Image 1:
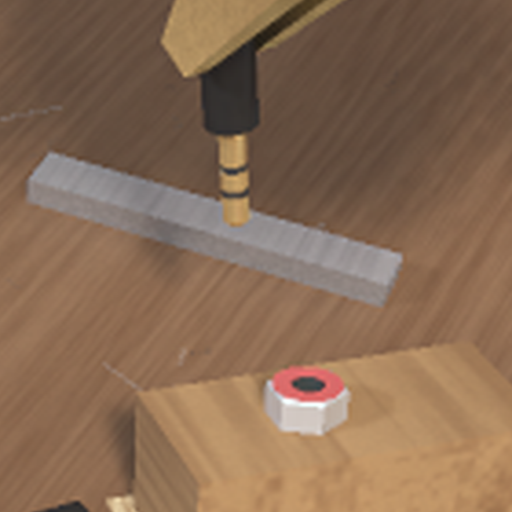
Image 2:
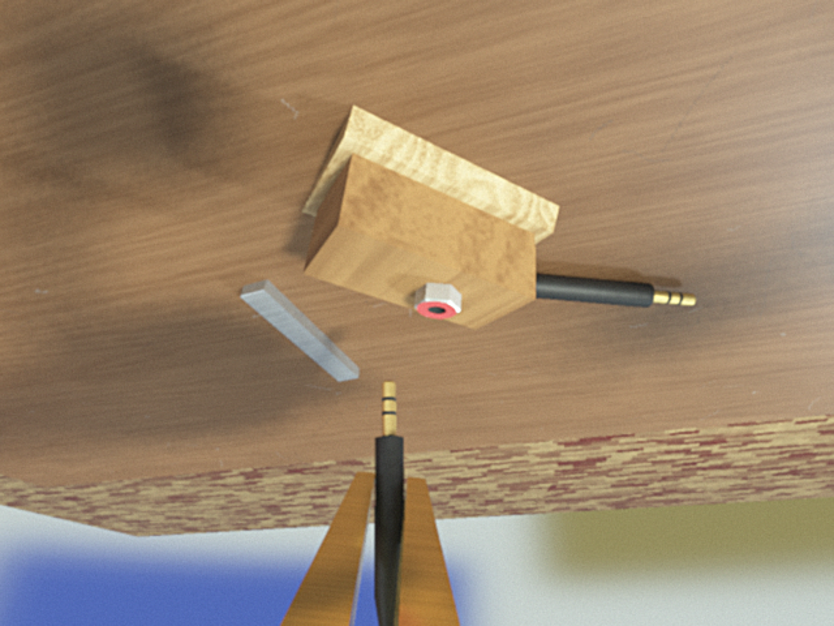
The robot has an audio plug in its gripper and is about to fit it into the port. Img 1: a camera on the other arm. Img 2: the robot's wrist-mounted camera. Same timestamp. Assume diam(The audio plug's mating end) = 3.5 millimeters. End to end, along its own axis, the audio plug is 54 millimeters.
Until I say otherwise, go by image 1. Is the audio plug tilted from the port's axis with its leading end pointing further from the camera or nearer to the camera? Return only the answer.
further
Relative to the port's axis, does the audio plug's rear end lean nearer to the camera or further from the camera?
nearer
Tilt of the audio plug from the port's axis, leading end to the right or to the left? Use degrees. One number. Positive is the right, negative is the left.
5
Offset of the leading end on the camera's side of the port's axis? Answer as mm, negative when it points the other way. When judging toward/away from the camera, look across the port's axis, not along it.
-21.4
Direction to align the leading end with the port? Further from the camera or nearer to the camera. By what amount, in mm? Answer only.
nearer, 21.4 mm
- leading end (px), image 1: [236, 221]
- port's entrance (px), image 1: [307, 384]
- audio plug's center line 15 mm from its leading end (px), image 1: [230, 115]
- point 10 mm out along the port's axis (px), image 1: [314, 312]
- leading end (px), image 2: [388, 381]
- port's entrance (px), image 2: [436, 310]
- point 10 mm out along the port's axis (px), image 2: [433, 352]
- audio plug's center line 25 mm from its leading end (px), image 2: [389, 485]
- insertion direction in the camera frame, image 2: [0.10, -0.90, 0.41]
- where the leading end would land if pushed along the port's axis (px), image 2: [393, 340]
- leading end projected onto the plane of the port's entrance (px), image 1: [232, 301]
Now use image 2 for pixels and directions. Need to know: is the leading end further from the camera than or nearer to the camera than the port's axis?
further
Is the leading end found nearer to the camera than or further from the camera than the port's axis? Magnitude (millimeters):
further, 21.8 mm
